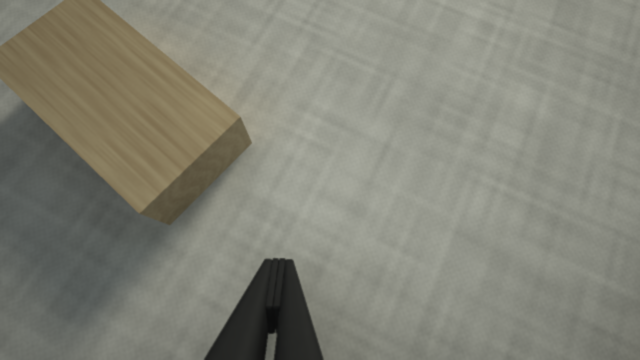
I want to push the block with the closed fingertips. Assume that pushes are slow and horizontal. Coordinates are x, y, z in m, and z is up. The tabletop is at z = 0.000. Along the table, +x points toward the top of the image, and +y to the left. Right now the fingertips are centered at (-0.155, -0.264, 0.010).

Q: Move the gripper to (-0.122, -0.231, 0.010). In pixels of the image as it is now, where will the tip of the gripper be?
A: (182, 169)

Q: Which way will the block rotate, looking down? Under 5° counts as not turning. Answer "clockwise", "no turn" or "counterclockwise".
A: no turn
